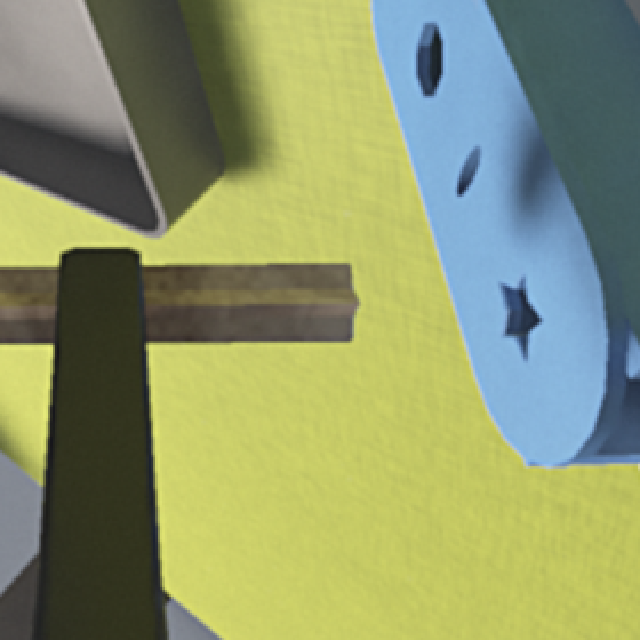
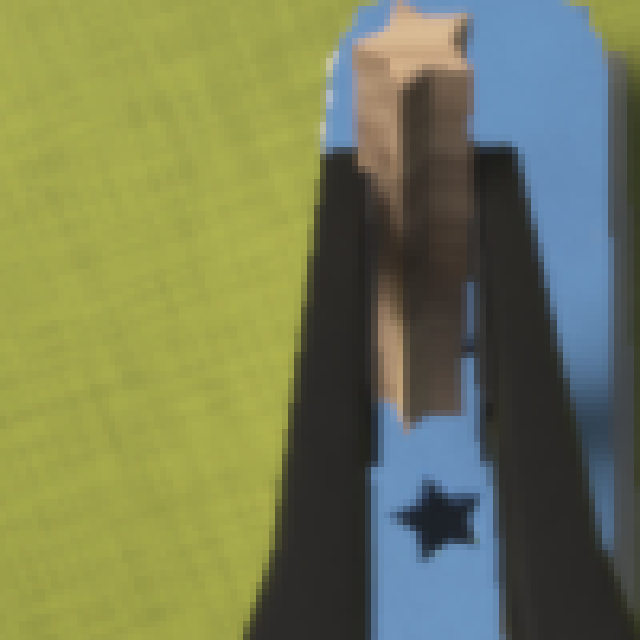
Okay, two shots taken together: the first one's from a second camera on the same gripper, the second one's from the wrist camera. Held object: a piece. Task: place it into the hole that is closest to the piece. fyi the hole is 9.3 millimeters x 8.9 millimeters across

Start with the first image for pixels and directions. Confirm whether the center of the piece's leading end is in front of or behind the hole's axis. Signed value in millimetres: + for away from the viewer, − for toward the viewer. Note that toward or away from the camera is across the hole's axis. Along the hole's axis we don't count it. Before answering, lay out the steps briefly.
The first image: tip at [349, 301], hole at [517, 313]
The second image: tip at [419, 393], hole at [441, 516]
Let g be the gap along the axis, d the offset away from the first image's camera, and s the offset downward in the first image
s ≈ -2.0 mm
In the first image it looks 16.5 mm out along the axis: 0.91 g + 0.41 d = 16.5
In the second image it looks -1.0 mm across the axis (right is positive): -0.82 d - 0.57 s = -1.0
Solving: g = 17.0 mm, d = 2.6 mm
Answer: 2.6
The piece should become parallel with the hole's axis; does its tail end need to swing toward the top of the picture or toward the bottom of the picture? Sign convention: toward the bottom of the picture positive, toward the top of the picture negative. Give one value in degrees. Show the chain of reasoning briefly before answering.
Tip at [349, 301]
30 mm back along its center line: [82, 304]
If it were straight, that would be at [83, 311]
The difference has a component of 7.2 px toward the top of the picture
At about 8.86 px/mm, that's 7.2 / 8.86 = 0.8 mm
Its tail end leans asin(0.8 / 30) = 2° that way, so its tip points toward the bottom of the picture
Answer: 2
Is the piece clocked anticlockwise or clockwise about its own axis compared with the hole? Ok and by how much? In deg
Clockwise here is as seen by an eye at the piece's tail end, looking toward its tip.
Anticlockwise, 5 degrees
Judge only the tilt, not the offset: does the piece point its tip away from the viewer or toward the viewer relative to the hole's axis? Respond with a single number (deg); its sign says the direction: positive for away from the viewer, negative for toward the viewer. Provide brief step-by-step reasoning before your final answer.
If it were straight, the piece would be seen about 76° from end-on
It's seen about 74° from end-on
Its tail end leans 76 - 74 = 2° toward the viewer, so its tip points away from the viewer
Answer: 2
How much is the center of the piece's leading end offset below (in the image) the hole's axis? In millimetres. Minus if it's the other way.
-2.0
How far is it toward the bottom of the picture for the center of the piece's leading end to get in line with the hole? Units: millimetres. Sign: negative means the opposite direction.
2.0
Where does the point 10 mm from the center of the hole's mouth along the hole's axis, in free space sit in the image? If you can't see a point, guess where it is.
[422, 317]
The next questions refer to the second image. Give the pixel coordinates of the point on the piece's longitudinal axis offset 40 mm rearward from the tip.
[418, 97]
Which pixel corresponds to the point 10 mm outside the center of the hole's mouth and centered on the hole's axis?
[437, 462]
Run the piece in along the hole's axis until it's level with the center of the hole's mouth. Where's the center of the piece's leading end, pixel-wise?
[428, 488]
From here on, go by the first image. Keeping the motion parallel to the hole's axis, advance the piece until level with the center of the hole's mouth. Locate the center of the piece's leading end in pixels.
[504, 295]
